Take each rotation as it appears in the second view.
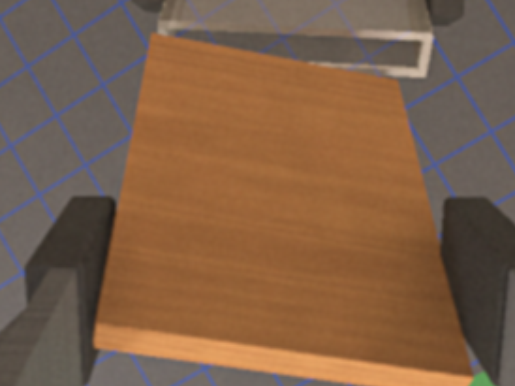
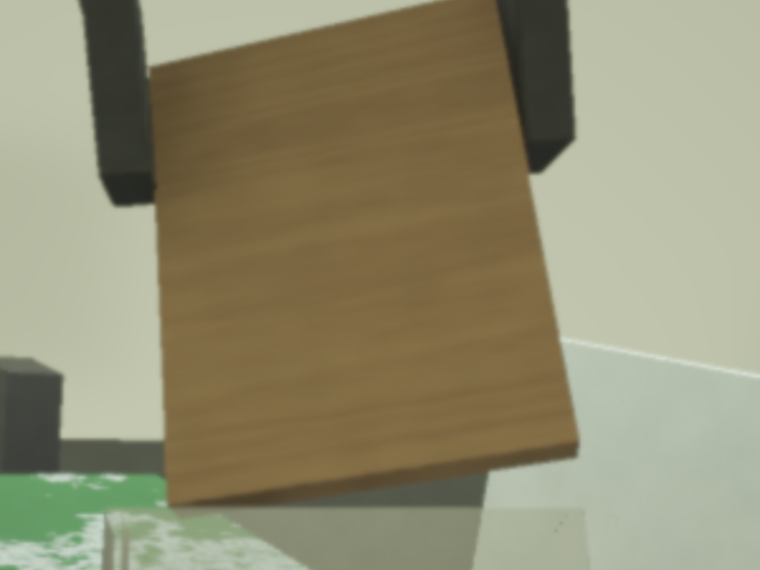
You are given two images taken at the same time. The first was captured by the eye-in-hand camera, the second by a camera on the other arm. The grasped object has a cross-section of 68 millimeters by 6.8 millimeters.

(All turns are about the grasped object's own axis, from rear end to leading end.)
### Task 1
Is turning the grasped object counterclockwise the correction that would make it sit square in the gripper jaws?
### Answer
no
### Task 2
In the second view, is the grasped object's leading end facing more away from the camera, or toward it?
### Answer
toward
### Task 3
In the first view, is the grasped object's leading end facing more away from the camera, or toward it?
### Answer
away
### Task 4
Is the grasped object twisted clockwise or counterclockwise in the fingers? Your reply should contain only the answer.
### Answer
counterclockwise
